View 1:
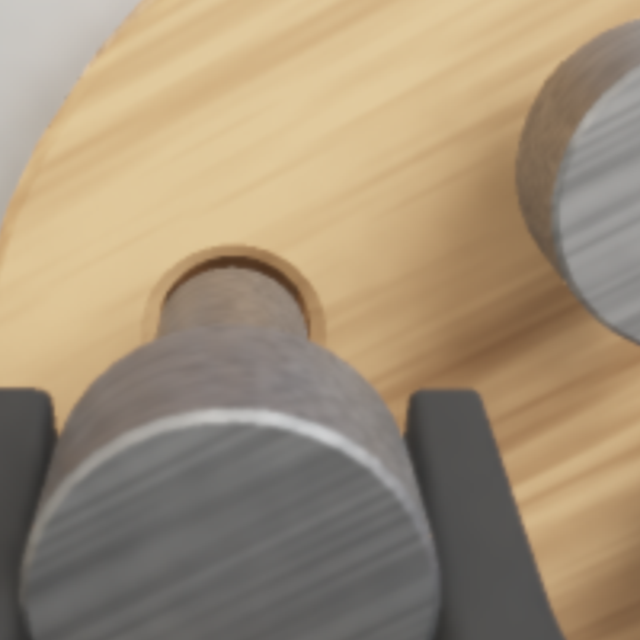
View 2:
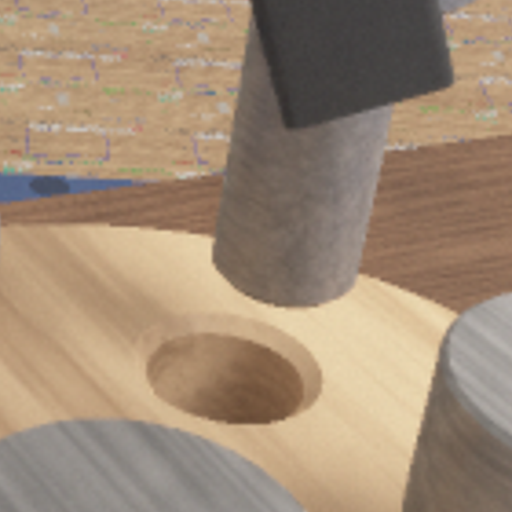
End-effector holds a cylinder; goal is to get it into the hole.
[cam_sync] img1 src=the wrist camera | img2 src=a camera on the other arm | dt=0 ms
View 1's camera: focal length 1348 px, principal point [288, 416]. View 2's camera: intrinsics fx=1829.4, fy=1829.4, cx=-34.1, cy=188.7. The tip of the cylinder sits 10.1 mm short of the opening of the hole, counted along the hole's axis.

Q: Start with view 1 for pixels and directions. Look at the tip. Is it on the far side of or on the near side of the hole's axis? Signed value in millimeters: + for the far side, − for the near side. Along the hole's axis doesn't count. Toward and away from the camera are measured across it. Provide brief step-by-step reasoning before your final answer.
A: View 1: tip at [231, 335], hole at [233, 334]
View 2: tip at [281, 276], hole at [227, 365]
Let g be the gap along the axis, d the offset away from view 1's camera, and s the offset to the right in view 1
s ≈ -0.2 mm
In view 1 it looks 0.1 mm out along the axis: 0.34 g + 0.94 d = 0.1
In view 2 it looks 8.8 mm out along the axis: 0.82 g - 0.12 d - 0.55 s = 8.8
Solving: g = 10.1 mm, d = -3.5 mm
Final answer: -3.5
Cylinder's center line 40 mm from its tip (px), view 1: [231, 559]
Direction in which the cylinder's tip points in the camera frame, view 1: [-0.04, -0.39, 0.92]
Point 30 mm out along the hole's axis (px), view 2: [277, 77]
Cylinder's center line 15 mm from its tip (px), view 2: [309, 130]
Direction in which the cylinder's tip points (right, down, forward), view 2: [-0.07, 0.86, 0.50]
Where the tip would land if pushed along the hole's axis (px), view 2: [264, 367]
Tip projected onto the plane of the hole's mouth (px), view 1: [231, 299]
